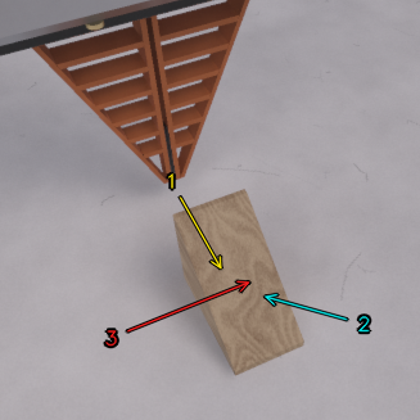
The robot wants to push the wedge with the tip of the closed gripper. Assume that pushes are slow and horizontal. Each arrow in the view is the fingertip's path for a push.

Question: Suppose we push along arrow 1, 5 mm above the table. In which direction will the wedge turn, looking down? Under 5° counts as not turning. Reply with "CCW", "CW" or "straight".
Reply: straight
